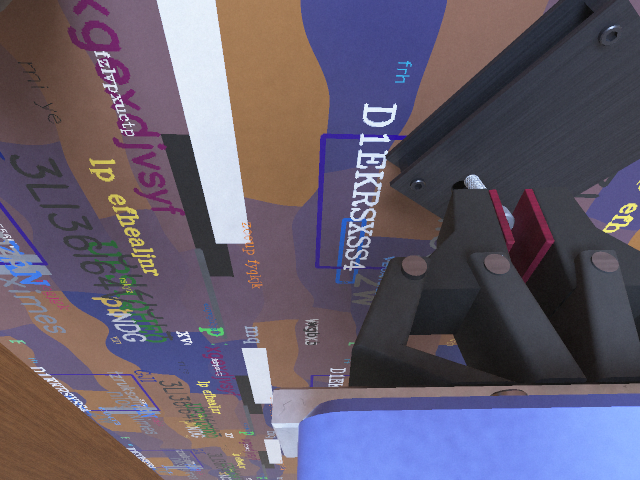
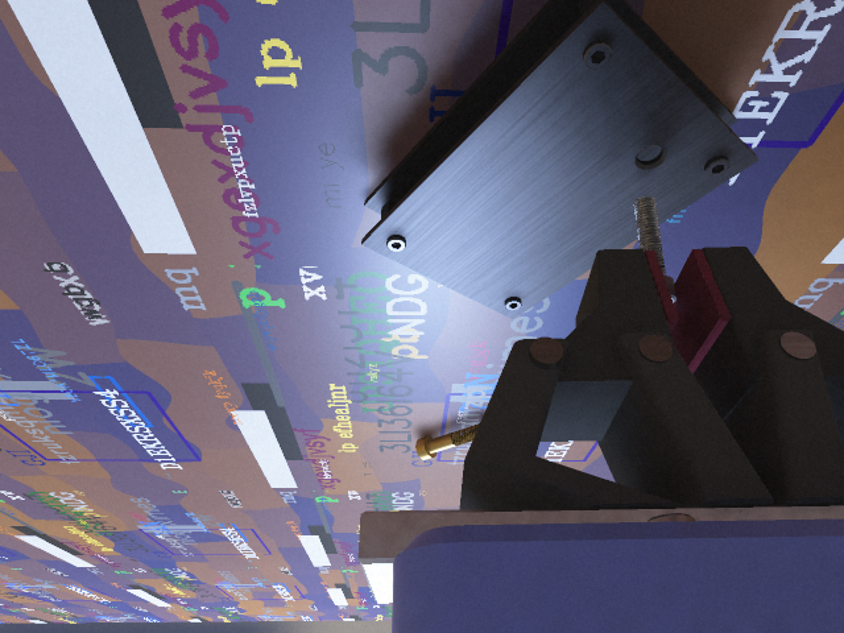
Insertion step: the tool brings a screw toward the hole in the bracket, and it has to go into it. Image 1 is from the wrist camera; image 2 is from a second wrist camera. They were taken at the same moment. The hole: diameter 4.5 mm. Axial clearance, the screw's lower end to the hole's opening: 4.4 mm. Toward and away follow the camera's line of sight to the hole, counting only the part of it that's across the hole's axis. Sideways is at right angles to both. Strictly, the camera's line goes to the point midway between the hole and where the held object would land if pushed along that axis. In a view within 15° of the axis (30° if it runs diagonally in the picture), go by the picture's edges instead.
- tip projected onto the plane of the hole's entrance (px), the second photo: x=639, y=185
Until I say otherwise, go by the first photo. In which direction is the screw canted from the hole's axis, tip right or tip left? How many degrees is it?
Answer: left, 8 degrees
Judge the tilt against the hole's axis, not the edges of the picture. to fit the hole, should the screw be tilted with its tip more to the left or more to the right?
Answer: right
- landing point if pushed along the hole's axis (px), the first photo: x=467, y=169
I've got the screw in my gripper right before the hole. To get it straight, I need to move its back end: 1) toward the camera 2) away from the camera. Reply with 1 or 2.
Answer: 2
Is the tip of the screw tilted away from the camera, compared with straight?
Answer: Yes
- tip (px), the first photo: x=471, y=180
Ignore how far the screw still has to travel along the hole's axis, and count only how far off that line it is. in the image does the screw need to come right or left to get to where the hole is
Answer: left
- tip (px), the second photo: x=644, y=201
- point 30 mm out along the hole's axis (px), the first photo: x=487, y=272
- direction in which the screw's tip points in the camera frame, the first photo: [-0.05, -0.60, 0.79]
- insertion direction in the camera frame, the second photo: [-0.01, -0.82, 0.58]
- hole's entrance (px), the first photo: x=460, y=188
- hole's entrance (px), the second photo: x=651, y=157
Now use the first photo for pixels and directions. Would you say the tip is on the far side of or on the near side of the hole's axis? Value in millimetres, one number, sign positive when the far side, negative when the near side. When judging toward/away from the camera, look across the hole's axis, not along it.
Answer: -6.1
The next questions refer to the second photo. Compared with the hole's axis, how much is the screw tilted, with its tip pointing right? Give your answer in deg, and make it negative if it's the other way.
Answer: 9
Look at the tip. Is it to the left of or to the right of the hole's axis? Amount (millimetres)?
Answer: left, 3.7 mm
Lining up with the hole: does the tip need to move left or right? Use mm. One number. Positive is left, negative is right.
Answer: -3.7
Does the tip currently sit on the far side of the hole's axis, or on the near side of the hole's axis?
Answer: far side
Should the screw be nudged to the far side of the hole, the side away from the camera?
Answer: No
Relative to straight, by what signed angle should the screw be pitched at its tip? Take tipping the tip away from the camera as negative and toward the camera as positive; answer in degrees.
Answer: -10°
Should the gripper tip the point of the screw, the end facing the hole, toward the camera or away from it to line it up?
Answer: Away from it
